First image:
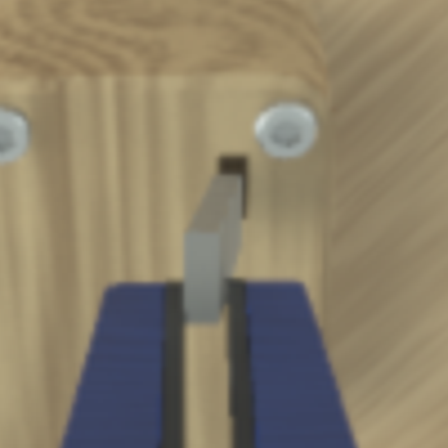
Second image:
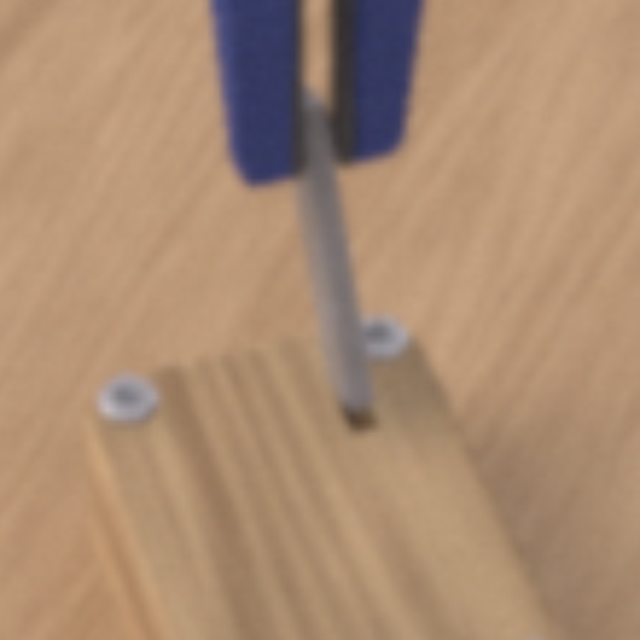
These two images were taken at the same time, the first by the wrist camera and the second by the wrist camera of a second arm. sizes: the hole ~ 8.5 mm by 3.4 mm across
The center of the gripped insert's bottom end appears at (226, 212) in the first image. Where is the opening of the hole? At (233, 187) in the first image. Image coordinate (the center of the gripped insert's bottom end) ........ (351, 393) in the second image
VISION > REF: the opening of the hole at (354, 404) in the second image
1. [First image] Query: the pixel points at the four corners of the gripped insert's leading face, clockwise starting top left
(211, 174), (241, 174), (241, 250), (211, 249)
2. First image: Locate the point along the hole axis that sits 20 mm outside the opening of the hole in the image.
(239, 292)
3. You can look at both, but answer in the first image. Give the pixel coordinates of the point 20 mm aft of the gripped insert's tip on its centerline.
(213, 247)
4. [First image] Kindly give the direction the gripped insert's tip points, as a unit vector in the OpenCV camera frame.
[0.06, -0.20, 0.98]
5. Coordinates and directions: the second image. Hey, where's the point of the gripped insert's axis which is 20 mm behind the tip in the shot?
(323, 228)
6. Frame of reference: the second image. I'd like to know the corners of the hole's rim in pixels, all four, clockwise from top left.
(327, 381), (356, 374), (381, 428), (352, 435)
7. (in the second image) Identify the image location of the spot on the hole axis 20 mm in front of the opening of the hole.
(364, 278)
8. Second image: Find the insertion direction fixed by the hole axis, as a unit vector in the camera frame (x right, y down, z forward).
[0.02, 0.51, 0.86]
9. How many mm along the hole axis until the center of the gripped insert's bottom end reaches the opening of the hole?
3.4 mm
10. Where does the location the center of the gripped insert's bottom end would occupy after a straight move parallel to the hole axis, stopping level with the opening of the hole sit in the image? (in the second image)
(350, 413)
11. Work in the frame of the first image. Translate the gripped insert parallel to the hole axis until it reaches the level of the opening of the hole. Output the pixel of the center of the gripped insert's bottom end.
(226, 196)
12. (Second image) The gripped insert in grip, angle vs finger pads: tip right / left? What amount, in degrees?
right, 4 degrees
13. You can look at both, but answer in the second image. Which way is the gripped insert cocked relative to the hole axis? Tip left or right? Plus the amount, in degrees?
right, 13 degrees
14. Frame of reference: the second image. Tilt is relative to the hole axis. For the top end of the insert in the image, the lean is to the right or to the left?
left
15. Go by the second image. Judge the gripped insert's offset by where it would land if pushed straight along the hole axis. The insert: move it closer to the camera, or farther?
Farther
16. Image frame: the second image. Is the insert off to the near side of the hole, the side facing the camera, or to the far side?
near
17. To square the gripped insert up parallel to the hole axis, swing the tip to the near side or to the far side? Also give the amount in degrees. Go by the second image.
far side, 19 degrees
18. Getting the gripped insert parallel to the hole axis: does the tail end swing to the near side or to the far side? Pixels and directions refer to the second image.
near side
